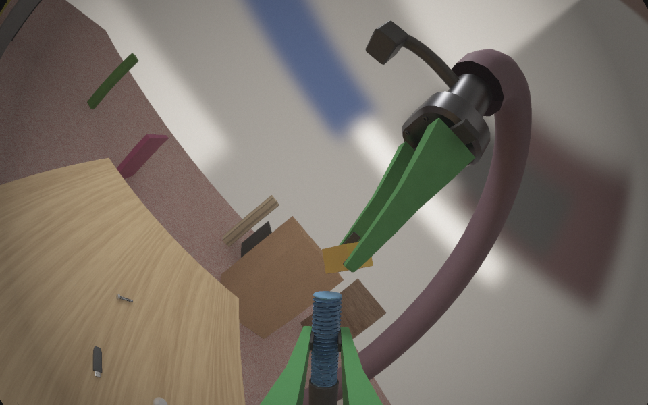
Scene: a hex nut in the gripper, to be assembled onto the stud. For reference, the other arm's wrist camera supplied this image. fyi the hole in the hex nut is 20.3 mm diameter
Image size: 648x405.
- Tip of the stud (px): (327, 294)
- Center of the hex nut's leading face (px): (348, 270)
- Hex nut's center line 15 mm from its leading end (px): (345, 249)
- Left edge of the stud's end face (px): (314, 293)
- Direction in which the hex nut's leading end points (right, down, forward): [0.16, 0.95, -0.28]
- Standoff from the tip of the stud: 15.5 mm
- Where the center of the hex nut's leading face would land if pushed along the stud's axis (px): (347, 291)
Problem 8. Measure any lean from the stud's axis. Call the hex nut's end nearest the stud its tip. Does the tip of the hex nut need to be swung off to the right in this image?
No.
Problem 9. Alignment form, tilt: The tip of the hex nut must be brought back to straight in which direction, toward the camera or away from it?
The tip must be brought back 8° away from the camera.
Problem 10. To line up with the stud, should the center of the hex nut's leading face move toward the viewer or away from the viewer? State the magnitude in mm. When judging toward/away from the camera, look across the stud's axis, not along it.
Unclear from this view: probably between 19.0 mm toward and 7.0 mm toward. A closer look or another angle would help.
